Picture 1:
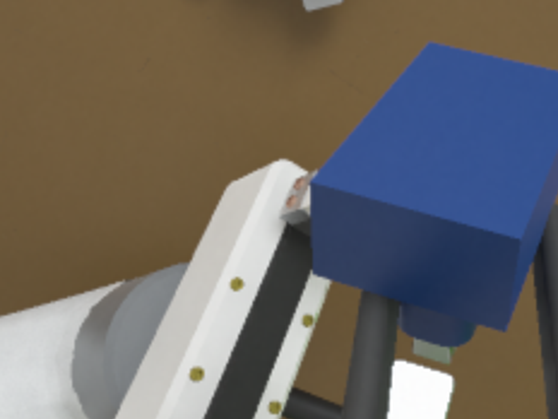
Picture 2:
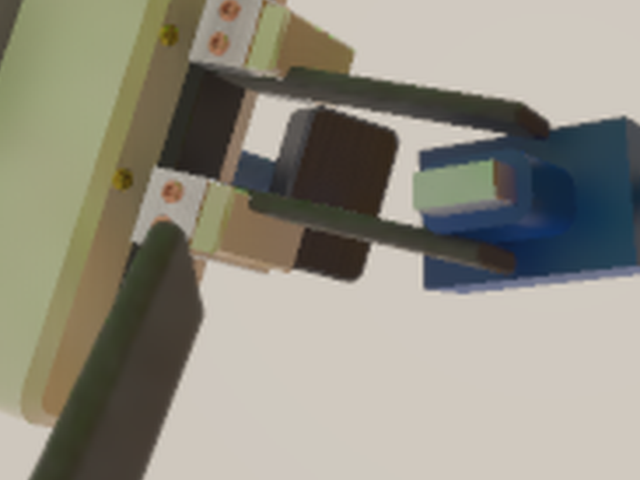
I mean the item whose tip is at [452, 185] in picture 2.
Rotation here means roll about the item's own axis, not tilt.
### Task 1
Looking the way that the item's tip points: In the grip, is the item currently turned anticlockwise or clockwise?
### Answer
Clockwise
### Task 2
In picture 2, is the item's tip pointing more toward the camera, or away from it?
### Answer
Toward
